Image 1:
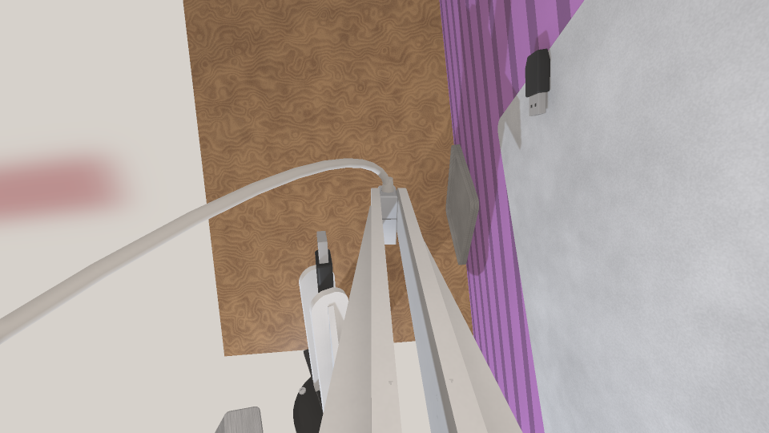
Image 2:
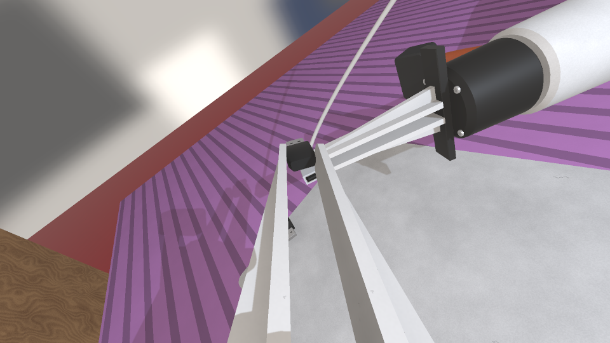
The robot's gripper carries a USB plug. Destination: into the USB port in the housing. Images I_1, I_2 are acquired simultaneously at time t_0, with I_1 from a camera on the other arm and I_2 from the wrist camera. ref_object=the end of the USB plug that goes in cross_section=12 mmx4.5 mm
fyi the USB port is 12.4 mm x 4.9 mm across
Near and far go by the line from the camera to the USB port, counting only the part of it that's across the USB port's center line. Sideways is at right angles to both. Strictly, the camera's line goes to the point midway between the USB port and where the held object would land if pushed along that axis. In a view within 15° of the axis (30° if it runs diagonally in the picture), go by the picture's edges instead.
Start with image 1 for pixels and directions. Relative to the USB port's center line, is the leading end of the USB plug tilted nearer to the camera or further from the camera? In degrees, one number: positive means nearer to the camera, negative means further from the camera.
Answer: 0
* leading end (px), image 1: (321, 236)
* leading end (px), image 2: (294, 142)
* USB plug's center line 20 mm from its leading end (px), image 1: (324, 270)
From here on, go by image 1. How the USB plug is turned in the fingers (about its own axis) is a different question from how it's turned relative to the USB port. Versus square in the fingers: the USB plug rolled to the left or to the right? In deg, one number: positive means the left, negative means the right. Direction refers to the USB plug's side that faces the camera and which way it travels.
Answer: 14
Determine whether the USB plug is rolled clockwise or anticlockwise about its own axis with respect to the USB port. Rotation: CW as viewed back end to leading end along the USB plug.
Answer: clockwise
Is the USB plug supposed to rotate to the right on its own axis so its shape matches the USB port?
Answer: no
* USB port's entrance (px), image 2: (313, 176)
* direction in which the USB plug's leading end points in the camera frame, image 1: [0.03, -0.91, -0.41]
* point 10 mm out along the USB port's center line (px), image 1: (385, 254)
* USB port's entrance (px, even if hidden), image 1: (386, 236)
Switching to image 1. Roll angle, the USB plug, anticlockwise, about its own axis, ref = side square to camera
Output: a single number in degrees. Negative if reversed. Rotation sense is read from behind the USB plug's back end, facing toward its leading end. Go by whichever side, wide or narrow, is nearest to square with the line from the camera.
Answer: -2
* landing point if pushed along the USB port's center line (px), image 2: (294, 142)
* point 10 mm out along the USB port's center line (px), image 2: (316, 183)
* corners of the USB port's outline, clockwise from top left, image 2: (305, 177), (319, 170), (322, 175), (307, 182)
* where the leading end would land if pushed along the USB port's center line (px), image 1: (321, 236)
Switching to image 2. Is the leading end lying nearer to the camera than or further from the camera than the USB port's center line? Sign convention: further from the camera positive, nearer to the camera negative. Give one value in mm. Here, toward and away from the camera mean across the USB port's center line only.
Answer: -32
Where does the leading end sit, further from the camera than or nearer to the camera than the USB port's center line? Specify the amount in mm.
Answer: 32 mm nearer
